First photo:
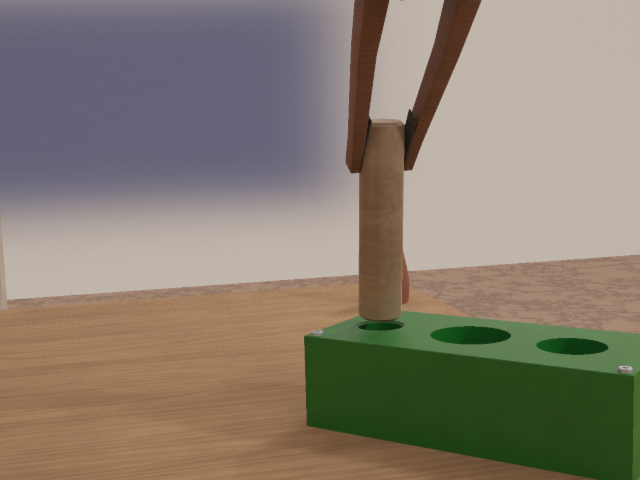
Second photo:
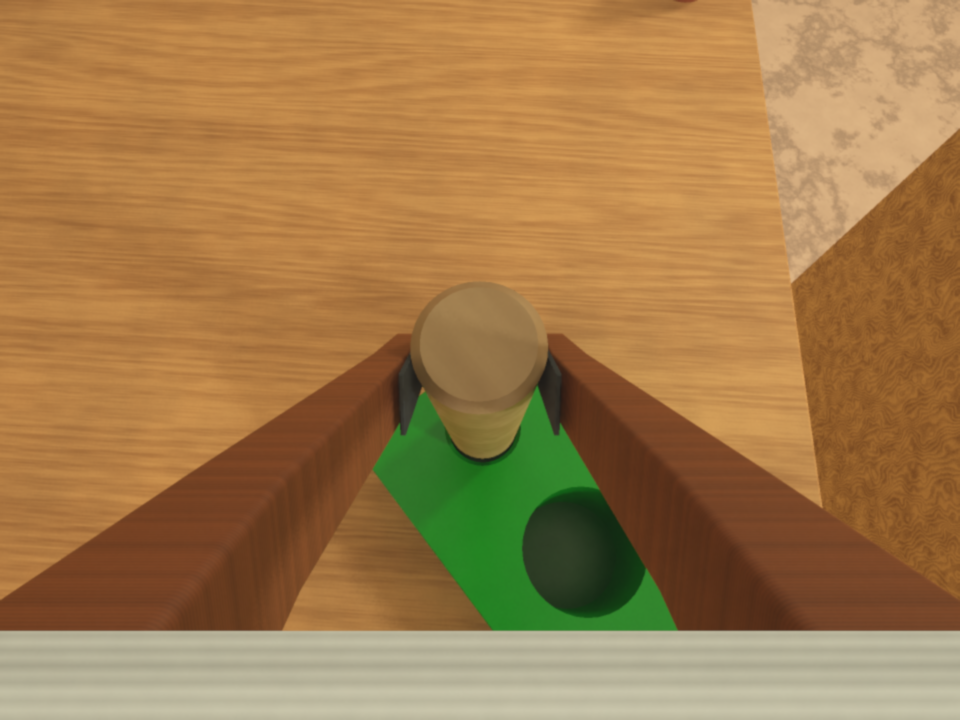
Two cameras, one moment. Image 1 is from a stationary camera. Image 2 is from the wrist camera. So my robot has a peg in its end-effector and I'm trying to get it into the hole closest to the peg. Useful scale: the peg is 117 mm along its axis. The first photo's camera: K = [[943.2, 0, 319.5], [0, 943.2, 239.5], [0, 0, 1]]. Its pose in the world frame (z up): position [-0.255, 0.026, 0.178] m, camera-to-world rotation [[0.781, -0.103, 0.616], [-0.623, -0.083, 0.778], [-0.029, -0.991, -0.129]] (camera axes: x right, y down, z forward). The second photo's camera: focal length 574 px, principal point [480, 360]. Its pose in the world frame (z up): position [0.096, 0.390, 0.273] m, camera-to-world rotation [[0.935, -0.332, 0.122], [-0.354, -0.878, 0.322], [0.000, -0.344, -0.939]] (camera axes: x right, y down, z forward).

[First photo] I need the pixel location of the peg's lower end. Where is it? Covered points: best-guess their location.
[380, 316]
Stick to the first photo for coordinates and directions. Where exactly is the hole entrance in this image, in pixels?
[380, 325]
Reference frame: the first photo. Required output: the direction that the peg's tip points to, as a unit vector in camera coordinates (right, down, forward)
[0.00, 0.97, 0.24]
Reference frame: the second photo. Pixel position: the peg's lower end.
[482, 424]
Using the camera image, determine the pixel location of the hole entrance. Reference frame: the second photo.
[482, 427]
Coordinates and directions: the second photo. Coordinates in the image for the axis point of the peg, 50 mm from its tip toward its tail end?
[481, 402]
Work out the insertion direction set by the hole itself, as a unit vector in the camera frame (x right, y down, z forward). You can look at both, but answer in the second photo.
[0.00, 0.34, 0.94]
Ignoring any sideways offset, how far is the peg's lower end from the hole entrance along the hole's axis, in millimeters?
5.3 mm
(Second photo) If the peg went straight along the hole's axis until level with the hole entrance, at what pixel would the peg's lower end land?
[482, 427]
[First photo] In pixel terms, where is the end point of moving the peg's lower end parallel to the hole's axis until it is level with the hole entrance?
[380, 325]
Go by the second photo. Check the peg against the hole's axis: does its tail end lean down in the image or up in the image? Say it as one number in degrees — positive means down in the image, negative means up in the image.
6.4
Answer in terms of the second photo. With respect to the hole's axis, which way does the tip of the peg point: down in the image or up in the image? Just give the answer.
Up
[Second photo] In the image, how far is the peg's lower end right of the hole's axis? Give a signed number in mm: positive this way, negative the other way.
0.0
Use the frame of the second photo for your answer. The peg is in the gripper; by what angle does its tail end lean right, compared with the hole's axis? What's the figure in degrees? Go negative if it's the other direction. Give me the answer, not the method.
-0.6
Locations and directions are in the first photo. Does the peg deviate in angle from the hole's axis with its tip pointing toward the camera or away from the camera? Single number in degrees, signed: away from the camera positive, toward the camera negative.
6.2
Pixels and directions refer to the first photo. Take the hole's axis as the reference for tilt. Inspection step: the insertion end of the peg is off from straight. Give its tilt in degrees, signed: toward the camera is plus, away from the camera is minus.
-6.2°
